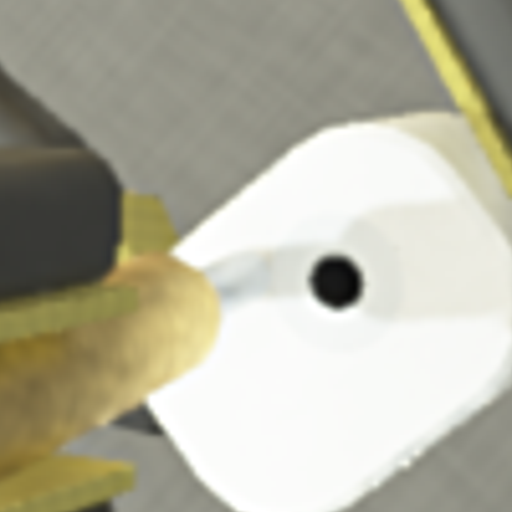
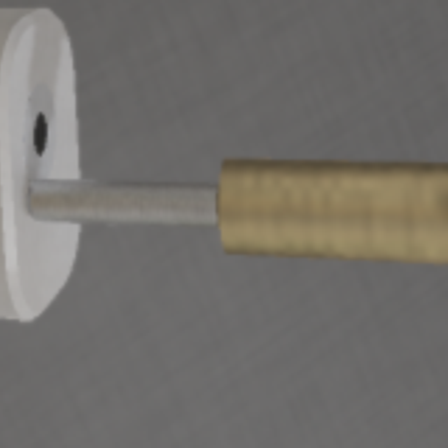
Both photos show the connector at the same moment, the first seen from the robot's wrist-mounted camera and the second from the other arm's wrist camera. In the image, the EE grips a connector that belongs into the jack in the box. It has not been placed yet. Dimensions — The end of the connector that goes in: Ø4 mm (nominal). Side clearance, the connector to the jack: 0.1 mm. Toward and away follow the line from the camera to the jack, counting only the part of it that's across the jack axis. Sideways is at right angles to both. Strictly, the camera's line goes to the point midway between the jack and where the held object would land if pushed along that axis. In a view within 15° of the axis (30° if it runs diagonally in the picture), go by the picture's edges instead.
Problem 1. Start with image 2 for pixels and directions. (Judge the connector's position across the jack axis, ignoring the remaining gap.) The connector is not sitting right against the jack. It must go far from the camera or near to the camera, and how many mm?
Far from the camera, by 2.7 mm.
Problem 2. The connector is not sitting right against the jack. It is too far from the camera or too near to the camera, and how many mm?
Too near to the camera, by 2.7 mm.
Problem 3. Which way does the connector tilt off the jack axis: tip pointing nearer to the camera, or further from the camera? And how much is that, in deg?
Nearer, 2°
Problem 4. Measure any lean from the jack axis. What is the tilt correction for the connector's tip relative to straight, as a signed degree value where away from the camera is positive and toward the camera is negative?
+2°
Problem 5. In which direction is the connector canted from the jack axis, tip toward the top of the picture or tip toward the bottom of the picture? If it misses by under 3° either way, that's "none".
none
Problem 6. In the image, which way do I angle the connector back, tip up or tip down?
Tip up
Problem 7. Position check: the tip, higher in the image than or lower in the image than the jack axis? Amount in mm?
Lower, 6.2 mm
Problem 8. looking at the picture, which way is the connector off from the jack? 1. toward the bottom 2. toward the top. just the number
1
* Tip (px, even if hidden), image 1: [247, 275]
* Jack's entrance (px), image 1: [336, 282]
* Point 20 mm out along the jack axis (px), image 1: [237, 320]
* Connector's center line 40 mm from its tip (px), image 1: [23, 381]
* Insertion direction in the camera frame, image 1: [0.38, 0.00, 0.92]
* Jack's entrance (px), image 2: [40, 134]
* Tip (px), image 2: [30, 199]
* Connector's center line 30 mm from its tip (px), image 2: [368, 210]
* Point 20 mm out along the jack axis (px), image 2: [250, 143]
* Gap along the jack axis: 0.2 mm
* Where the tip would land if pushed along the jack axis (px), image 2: [28, 199]
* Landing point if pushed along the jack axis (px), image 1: [248, 274]
